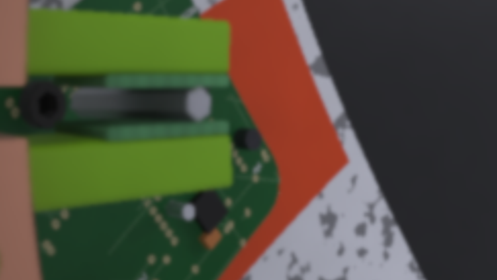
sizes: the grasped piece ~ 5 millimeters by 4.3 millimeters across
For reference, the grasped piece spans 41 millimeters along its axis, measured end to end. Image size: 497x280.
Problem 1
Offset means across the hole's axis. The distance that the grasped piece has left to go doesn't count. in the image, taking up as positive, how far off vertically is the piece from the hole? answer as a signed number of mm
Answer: +0.8 mm

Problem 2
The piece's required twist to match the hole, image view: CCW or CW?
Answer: CCW

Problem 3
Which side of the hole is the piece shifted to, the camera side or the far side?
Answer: The camera side, 1.0 mm.

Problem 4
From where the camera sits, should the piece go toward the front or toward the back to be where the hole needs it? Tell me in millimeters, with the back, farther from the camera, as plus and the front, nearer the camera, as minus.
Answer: +1.0 mm

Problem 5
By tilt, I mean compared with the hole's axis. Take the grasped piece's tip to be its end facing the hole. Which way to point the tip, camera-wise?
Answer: Away from the camera.

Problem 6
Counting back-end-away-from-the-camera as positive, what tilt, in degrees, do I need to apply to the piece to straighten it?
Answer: -3 degrees

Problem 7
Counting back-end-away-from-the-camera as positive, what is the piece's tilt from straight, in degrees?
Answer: 3 degrees
